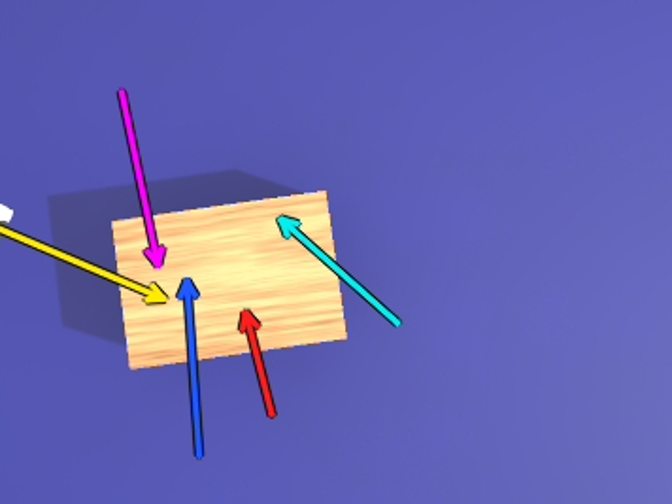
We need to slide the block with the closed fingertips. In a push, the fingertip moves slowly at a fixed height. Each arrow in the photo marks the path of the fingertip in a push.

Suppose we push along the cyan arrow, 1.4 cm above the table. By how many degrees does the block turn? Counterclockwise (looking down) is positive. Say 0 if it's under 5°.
22
